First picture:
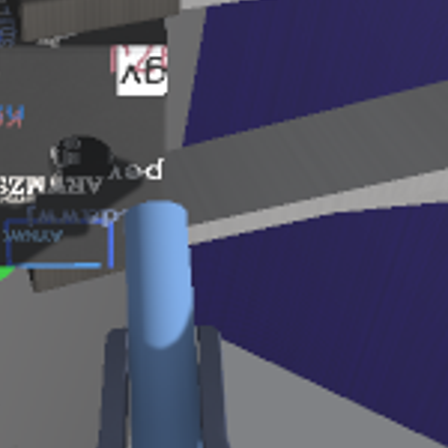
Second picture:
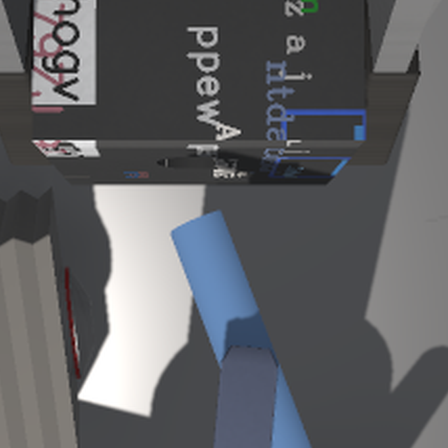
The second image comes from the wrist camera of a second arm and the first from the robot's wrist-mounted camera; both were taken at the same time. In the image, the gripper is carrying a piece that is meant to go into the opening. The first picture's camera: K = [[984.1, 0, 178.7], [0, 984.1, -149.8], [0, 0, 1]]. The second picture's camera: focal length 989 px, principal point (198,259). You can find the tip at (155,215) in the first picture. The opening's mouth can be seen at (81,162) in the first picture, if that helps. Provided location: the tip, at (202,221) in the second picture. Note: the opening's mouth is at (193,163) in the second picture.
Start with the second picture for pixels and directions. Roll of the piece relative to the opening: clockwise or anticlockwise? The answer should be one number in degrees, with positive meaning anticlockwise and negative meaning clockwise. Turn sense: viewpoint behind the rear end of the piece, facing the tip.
1.9
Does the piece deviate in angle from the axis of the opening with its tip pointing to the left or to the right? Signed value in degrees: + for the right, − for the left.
-20.5
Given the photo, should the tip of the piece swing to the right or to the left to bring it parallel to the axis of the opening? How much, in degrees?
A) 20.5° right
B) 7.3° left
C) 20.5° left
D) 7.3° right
A
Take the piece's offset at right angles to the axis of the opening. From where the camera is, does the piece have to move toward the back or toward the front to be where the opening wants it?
back
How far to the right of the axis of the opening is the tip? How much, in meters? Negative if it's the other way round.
0.001
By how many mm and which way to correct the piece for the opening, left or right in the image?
1 mm left
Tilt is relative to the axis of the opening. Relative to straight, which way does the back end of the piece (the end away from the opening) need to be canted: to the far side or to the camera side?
Far side
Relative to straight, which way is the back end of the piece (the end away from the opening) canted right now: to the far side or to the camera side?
Camera side
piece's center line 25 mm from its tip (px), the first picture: (165,397)
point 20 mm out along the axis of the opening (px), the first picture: (72,261)
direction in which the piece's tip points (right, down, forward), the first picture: [-0.07, -0.70, 0.71]
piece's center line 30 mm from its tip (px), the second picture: (282,432)
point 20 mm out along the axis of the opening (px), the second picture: (192,298)
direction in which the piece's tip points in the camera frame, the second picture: [-0.35, -0.93, 0.12]
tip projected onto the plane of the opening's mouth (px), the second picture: (202,148)
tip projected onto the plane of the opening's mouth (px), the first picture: (154,168)
